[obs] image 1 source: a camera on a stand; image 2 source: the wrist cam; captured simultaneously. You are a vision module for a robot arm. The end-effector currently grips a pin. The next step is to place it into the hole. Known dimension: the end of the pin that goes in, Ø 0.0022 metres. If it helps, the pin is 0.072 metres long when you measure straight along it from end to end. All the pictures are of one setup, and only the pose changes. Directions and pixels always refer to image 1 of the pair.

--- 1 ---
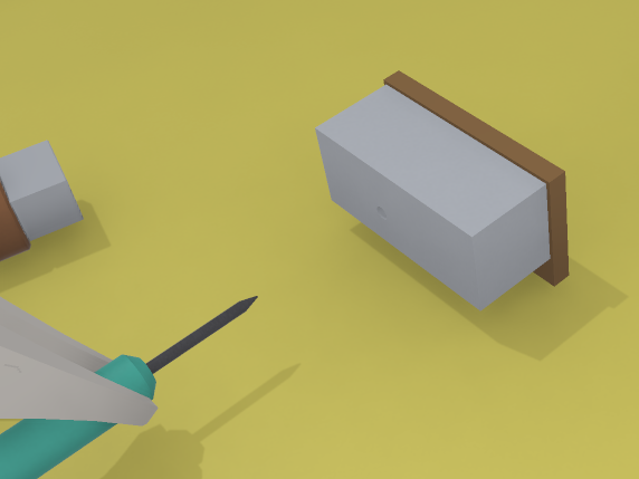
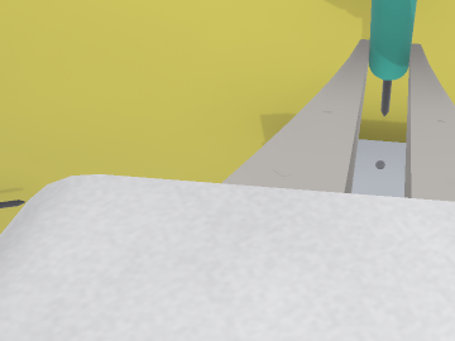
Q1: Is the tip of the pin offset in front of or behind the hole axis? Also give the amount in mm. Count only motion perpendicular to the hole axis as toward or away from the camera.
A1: 0.0 mm
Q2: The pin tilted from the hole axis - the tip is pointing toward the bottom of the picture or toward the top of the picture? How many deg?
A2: 0°
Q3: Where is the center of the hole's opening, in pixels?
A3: (381, 212)
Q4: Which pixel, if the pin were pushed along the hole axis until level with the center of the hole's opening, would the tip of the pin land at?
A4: (381, 212)

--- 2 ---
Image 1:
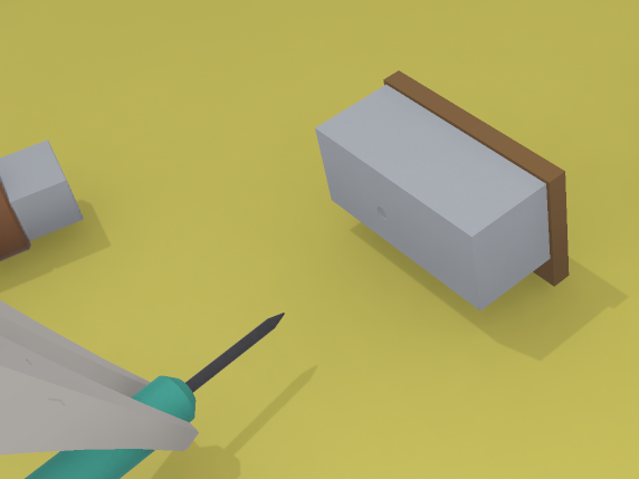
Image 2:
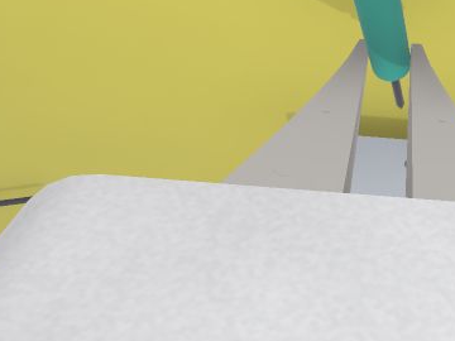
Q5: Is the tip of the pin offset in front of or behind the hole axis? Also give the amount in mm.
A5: 0.2 mm in front
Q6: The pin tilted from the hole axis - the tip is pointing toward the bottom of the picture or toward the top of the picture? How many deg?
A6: 3° up
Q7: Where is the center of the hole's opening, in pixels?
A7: (381, 212)
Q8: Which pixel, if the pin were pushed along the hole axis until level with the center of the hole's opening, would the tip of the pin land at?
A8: (397, 235)

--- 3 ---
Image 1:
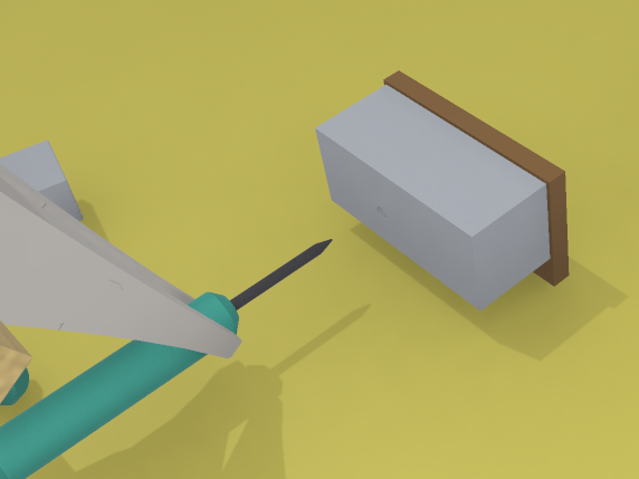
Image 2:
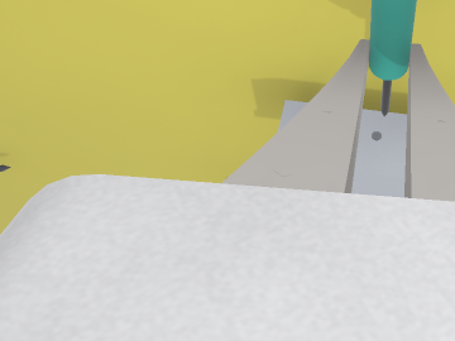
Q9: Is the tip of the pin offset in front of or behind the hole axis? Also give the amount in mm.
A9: 1.4 mm behind
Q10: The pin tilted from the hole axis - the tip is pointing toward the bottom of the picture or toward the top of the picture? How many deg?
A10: 0°
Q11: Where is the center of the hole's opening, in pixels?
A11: (381, 212)
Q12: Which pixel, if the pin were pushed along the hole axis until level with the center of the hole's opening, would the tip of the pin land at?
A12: (376, 209)

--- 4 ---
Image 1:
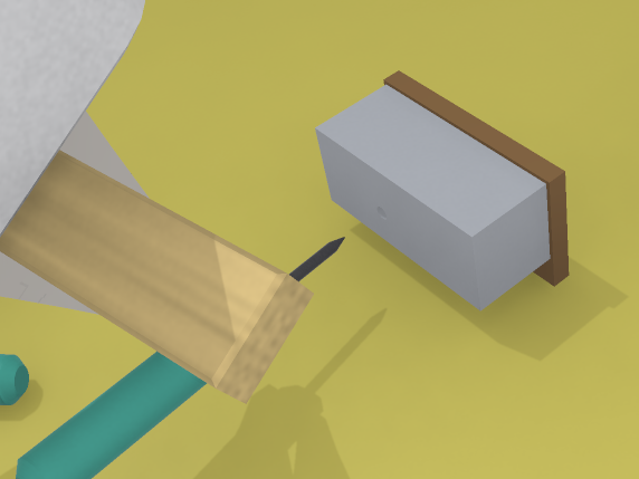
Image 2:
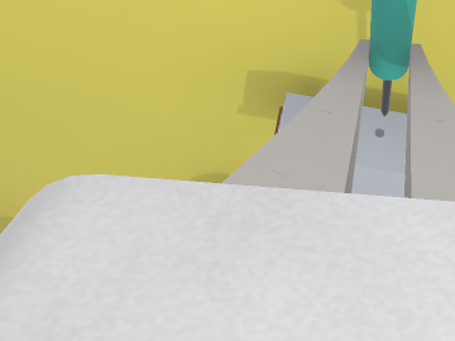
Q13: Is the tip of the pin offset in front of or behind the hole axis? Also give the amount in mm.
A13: 1.3 mm in front
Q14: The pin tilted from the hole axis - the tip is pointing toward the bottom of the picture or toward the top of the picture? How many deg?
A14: 4° up
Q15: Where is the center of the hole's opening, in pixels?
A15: (381, 212)
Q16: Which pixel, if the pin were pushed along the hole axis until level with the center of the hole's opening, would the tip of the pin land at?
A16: (383, 211)
